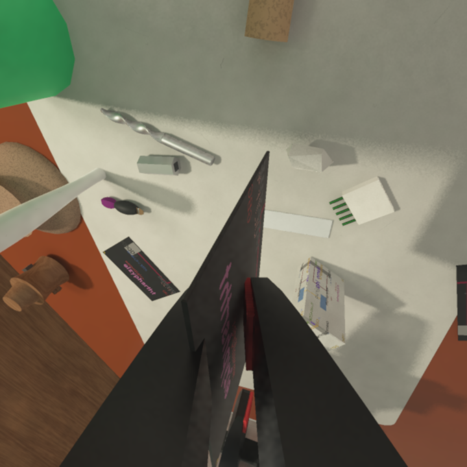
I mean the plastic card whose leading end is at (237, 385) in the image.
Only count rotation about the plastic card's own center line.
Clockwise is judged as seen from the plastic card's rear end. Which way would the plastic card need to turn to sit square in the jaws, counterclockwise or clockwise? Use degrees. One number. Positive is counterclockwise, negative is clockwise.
17
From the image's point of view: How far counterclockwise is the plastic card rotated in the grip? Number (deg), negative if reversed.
-17
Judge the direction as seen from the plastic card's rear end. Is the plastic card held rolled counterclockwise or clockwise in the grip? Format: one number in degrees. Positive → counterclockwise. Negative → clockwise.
-17
